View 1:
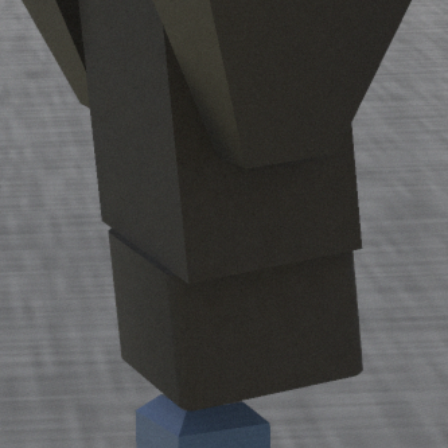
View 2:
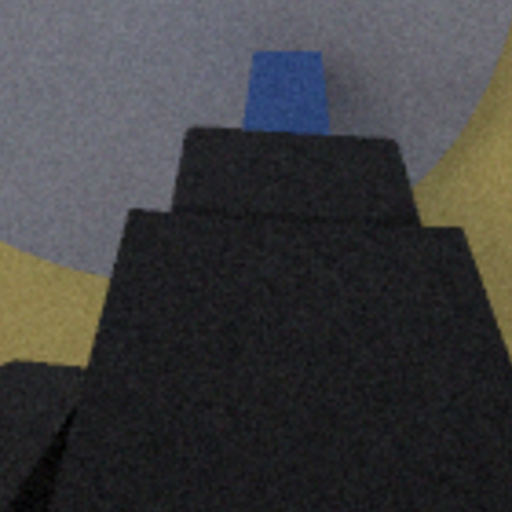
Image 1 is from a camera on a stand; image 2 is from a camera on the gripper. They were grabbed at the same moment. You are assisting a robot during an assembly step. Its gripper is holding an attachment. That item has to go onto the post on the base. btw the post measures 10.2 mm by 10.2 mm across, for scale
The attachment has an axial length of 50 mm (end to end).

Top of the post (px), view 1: (201,398)
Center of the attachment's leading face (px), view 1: (240,365)
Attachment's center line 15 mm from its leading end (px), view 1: (226,224)
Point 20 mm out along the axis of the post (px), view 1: (198,204)
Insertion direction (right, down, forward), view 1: [0.03, 0.98, 0.18]
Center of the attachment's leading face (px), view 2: (284,219)
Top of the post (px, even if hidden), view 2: (284,243)
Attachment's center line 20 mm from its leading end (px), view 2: (289,358)
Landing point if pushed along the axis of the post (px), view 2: (284,206)
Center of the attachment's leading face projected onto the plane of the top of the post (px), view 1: (240,392)

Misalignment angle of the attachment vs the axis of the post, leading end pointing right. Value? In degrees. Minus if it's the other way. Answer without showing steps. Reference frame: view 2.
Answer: -1

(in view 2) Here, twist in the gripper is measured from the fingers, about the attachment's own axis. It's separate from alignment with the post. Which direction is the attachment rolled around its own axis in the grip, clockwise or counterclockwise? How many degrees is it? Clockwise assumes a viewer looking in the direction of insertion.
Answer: 5° clockwise

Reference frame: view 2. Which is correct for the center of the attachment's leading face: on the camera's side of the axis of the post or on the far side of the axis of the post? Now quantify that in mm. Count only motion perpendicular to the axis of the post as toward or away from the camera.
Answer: 4.4 mm to the camera's side

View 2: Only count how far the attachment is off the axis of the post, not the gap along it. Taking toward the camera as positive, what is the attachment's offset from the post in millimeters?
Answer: 4.4 mm

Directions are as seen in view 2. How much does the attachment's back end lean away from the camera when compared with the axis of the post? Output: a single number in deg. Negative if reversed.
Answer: 6

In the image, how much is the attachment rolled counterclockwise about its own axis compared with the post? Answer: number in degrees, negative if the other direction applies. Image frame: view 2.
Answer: -5

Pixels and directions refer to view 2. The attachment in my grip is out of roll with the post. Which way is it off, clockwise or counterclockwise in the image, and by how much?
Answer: Clockwise, by 5°.

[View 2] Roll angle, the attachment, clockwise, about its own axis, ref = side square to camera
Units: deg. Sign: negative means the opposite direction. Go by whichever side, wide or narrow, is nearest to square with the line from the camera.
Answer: 6
